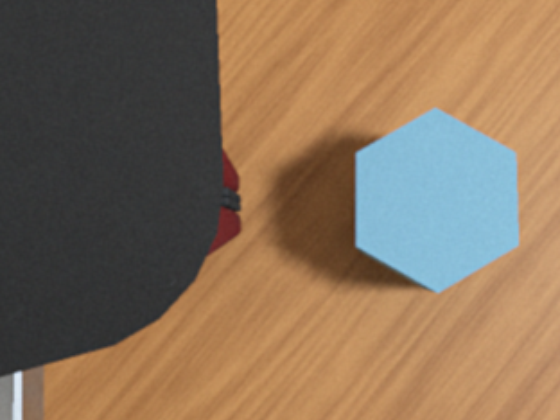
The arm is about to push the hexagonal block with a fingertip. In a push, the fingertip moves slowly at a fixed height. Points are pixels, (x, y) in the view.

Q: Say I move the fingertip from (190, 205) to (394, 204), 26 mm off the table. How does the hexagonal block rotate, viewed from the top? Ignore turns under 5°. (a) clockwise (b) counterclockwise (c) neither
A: c

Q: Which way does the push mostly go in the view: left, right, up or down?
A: right
